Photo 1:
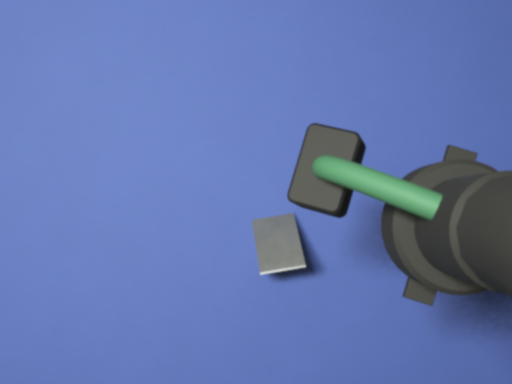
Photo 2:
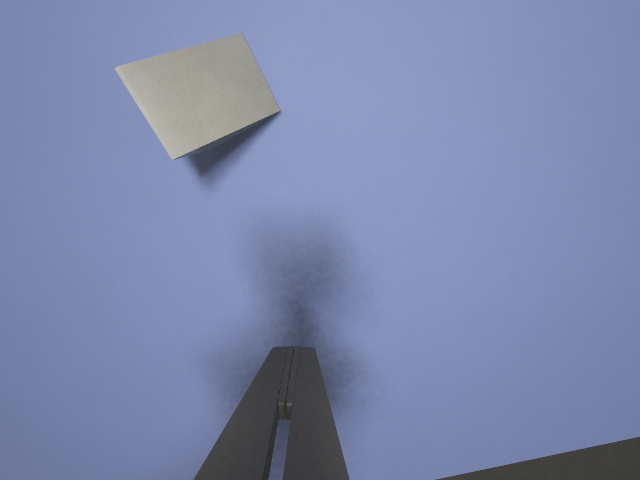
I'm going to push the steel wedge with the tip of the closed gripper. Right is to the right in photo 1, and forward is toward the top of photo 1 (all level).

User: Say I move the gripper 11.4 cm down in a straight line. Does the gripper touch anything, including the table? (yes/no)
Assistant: yes
